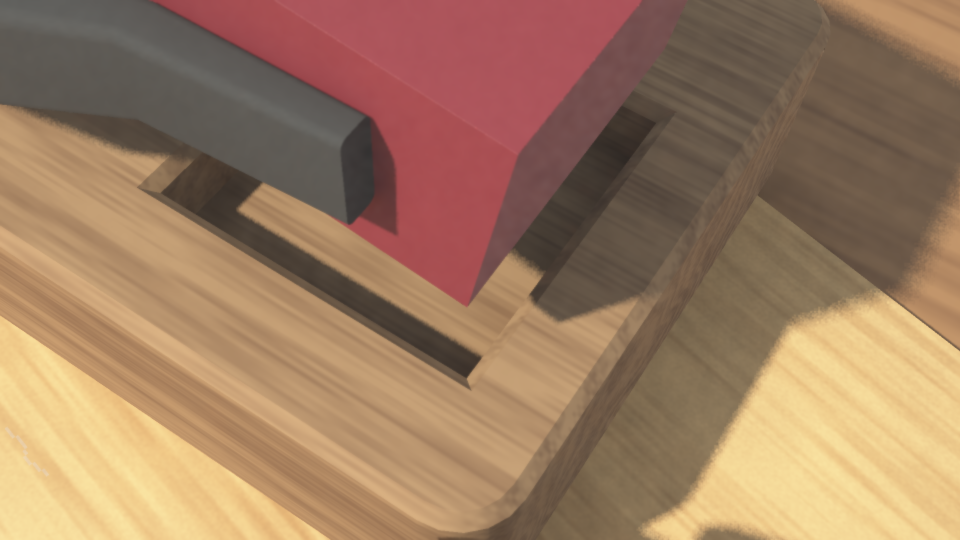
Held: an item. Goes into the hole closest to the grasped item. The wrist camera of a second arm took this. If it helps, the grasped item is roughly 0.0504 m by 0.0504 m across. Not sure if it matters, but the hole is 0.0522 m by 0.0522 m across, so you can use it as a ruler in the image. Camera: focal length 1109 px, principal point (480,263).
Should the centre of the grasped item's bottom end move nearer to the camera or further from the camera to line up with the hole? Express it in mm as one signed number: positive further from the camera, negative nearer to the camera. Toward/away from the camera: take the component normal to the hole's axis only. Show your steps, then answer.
Lower end at (413,66), hole at (416,148)
Gap along the axis ≈ 17.7 mm
Pushed straight in, it lands at (414,149)
Its miss has a component of 1.5 px nearer to the camera
Scale that way ≈ 5.42 px/mm
Offset = 1.5 / 5.42 = 0.3 mm
Answer: 0.3

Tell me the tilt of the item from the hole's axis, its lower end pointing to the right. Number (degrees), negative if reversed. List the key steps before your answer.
Lower end at (413,66)
10 mm back along its center line: (421,15)
If it were straight, that would be at (412,10)
The difference has a component of 9.1 px to the right
At about 8.07 px/mm, that's 9.1 / 8.07 = 1.1 mm
Its rear end leans asin(1.1 / 10) = 6° that way, so its lower end points to the left
Answer: -6

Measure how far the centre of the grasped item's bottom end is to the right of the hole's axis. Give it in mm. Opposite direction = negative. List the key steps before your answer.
Lower end at (413,66), hole at (416,148)
Gap along the axis ≈ 17.7 mm
Pushed straight in, it lands at (414,149)
Its miss has a component of 1.4 px to the left
Scale that way ≈ 6.9 px/mm
Offset = 1.4 / 6.9 = 0.2 mm
Answer: -0.2

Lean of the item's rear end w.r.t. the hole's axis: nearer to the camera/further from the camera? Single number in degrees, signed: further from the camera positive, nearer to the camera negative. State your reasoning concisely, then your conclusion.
Lower end at (413,66)
10 mm back along its center line: (421,15)
If it were straight, that would be at (412,10)
The difference has a component of 4.5 px nearer to the camera
At about 5.81 px/mm, that's 4.5 / 5.81 = 0.8 mm
Its rear end leans asin(0.8 / 10) = 5° that way, so its lower end points further from the camera
Answer: -5
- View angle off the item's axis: 39°
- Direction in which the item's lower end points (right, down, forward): [-0.16, 0.47, 0.87]
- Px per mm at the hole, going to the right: 6.9
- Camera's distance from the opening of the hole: 16.2 cm
